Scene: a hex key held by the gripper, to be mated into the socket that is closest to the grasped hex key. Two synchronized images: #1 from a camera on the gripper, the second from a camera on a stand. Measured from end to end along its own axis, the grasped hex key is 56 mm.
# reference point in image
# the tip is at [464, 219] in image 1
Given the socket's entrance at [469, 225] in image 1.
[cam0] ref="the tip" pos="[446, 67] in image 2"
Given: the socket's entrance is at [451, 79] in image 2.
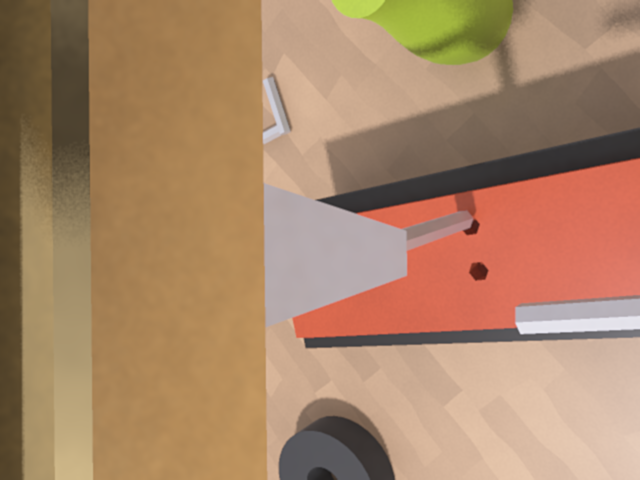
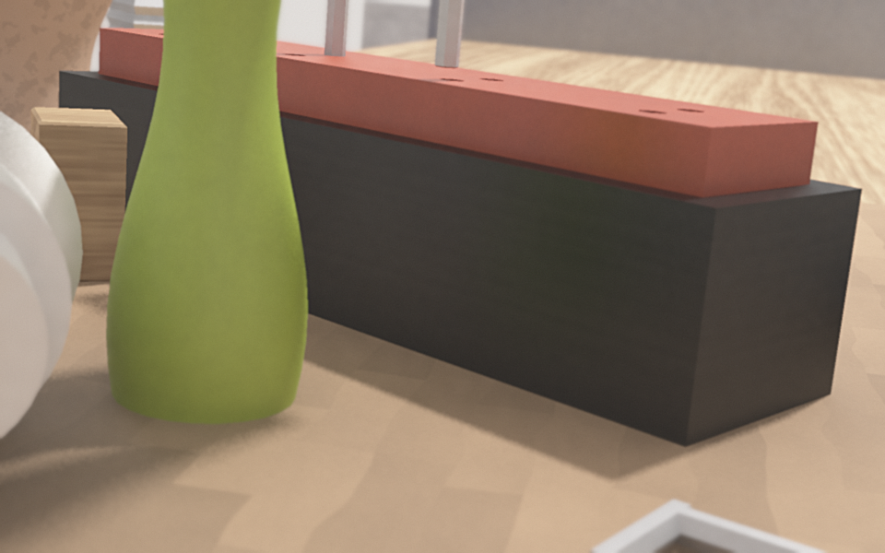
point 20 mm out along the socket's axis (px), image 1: [433, 238]
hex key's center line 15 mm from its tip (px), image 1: [437, 228]
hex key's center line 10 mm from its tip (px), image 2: [451, 11]
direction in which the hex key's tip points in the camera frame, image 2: [-0.08, 0.97, 0.22]
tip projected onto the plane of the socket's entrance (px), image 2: [445, 80]
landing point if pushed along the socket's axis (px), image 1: [468, 218]

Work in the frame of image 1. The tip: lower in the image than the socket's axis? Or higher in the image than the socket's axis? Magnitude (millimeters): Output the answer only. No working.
2 mm higher

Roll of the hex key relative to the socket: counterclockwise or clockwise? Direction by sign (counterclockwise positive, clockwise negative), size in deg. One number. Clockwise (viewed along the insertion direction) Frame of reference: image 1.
-1
